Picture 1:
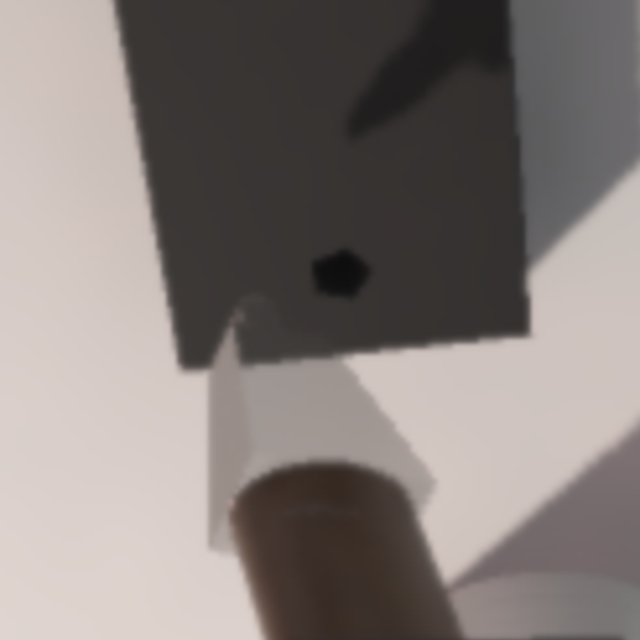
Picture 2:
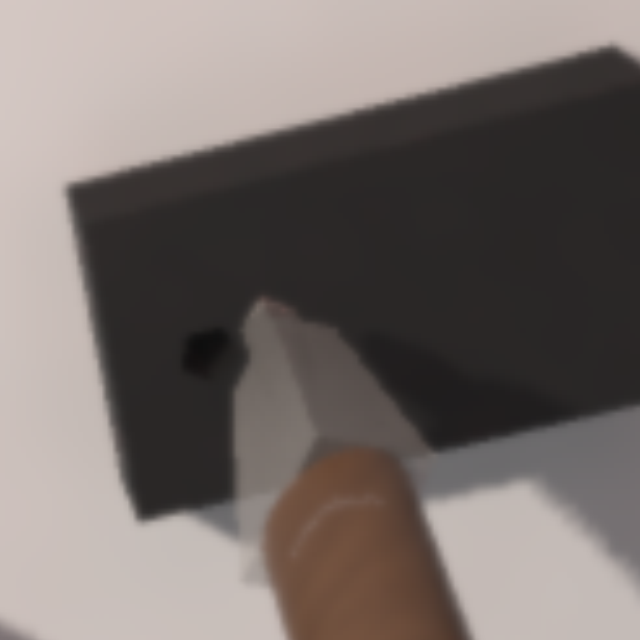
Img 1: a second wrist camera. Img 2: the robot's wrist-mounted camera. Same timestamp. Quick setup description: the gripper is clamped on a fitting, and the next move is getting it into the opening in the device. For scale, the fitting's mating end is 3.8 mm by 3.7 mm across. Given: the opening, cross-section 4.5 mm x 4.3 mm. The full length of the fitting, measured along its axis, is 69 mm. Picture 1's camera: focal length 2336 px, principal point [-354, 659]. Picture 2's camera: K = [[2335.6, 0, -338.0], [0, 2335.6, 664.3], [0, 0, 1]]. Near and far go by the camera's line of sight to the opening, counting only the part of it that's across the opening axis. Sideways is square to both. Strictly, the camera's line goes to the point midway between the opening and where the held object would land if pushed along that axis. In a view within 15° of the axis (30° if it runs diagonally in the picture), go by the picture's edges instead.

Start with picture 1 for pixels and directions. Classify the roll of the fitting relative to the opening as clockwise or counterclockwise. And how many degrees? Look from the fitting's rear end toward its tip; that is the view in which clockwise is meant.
28° clockwise
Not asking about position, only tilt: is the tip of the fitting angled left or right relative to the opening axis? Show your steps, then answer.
Tip at [249, 304]
30 mm back along its center line: [342, 577]
If it were straight, that would be at [226, 574]
The difference has a component of 115.2 px right
At about 16.69 px/mm, that's 115.2 / 16.69 = 6.9 mm
Its rear end leans asin(6.9 / 30) = 13° that way, so its tip points left
So: Left
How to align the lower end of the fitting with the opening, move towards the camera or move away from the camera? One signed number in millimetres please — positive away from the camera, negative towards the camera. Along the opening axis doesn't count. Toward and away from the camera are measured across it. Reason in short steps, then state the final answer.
Picture 1: tip at [249, 304], opening at [340, 274]
Picture 2: tip at [264, 309], opening at [208, 354]
Let g be the gap along the axis, d the offset away from picture 1's camera, and s the offset to the right in picture 1
s ≈ -6.2 mm
In picture 1 it looks 2.0 mm out along the axis: 0.55 g + 0.84 d + 0.03 s = 2.0
In picture 2 it looks -0.9 mm out along the axis: 0.42 g - 0.39 d + 0.82 s = -0.9
Solving: g = 7.7 mm, d = -2.4 mm
So: 2.4
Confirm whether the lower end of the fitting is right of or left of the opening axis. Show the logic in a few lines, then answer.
Tip at [249, 304], opening at [340, 274]
Gap along the axis ≈ 7.7 mm
Pushed straight in, it lands at [254, 245]
Its miss has a component of 87.8 px left
Scale that way ≈ 14.07 px/mm
Offset = 87.8 / 14.07 = 6.2 mm
So: Left
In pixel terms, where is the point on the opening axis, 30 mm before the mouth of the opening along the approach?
[331, 531]
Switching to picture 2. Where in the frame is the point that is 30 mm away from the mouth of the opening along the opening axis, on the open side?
[300, 527]
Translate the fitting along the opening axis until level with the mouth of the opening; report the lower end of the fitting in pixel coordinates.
[242, 272]
